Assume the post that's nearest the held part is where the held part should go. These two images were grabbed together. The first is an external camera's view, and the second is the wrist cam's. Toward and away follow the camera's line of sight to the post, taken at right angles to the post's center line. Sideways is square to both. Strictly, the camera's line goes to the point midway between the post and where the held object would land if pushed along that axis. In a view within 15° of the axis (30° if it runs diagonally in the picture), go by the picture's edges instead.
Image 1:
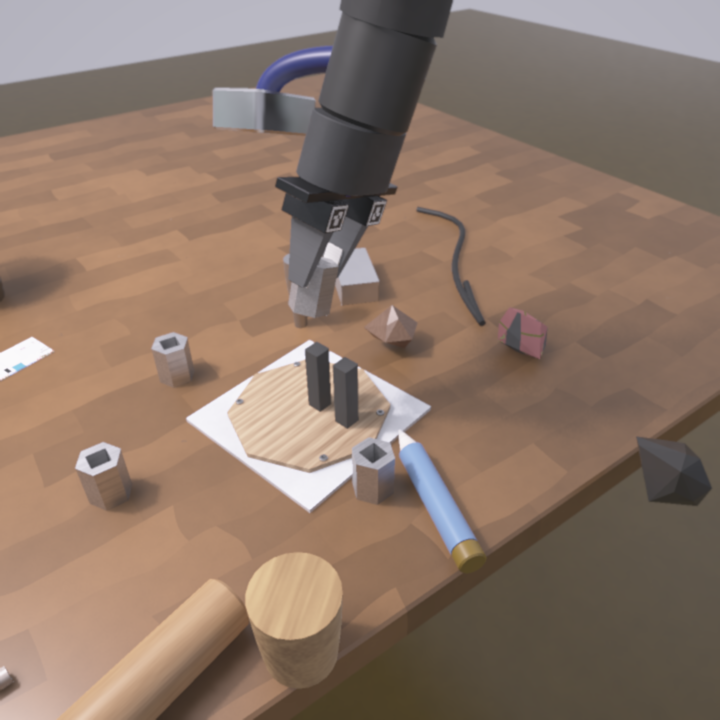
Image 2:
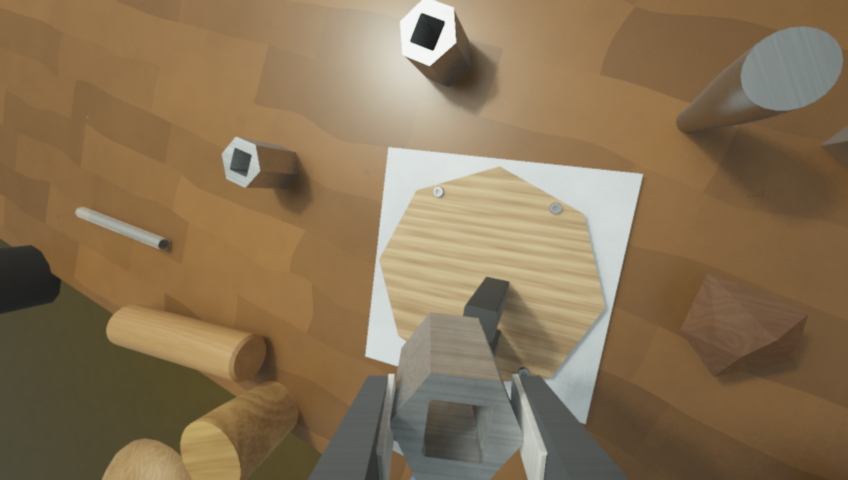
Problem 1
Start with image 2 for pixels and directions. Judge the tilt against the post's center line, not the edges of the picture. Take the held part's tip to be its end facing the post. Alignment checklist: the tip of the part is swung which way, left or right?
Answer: left
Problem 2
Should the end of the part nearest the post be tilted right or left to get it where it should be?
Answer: right
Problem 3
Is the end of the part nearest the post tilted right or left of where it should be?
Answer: left
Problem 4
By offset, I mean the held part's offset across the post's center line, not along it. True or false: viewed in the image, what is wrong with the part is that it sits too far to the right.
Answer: False
